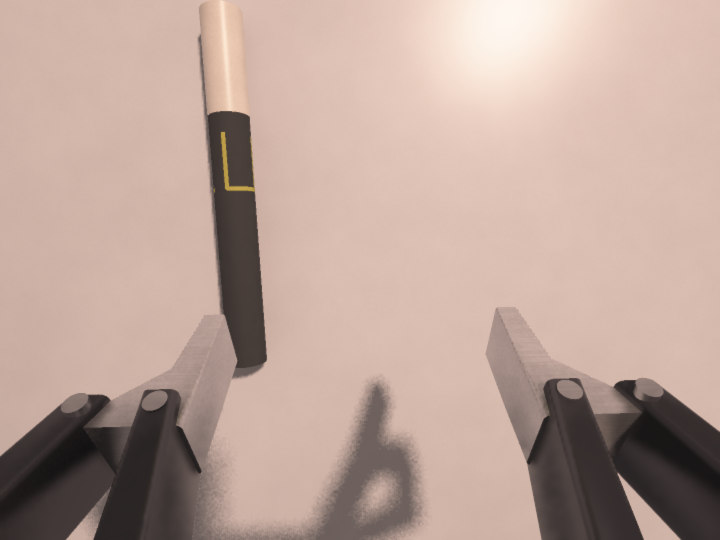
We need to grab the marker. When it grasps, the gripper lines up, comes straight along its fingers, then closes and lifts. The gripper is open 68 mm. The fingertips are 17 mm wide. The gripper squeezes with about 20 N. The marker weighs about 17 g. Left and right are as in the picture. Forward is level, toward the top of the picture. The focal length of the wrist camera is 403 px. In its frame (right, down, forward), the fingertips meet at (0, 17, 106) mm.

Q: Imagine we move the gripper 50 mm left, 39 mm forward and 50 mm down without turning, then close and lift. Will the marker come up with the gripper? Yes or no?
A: No

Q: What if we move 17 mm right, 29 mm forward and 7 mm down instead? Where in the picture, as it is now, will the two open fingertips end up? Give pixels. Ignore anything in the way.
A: (298, 226) and (545, 220)

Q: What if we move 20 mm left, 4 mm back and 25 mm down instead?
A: (193, 332) and (402, 326)

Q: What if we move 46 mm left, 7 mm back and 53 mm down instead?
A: (157, 321) and (330, 316)

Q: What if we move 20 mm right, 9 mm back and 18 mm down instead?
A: (316, 353) and (536, 347)
